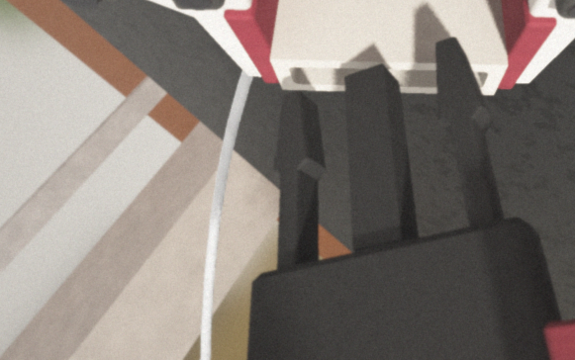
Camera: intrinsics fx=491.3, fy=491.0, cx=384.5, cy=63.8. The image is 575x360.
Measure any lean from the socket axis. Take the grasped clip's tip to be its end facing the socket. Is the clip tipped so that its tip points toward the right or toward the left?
Its tip points toward the left.

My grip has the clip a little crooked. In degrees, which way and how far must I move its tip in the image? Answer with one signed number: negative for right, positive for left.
-6°

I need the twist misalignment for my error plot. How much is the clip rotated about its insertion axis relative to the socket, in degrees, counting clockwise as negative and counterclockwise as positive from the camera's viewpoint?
25°

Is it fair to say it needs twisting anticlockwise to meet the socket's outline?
No

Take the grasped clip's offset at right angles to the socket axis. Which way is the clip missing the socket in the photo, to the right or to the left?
It's missing it to the left.

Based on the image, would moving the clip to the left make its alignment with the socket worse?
Yes

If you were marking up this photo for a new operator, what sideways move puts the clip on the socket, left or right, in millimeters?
Right, 2.8 mm

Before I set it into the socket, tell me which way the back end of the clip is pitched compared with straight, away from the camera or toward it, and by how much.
Toward the camera by 8°

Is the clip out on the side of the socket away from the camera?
No
